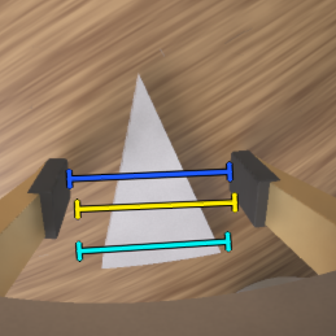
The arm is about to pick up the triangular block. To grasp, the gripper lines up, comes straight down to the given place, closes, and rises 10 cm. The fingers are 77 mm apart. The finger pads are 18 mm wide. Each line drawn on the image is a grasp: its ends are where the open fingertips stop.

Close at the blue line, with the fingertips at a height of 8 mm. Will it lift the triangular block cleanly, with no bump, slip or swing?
Yes.
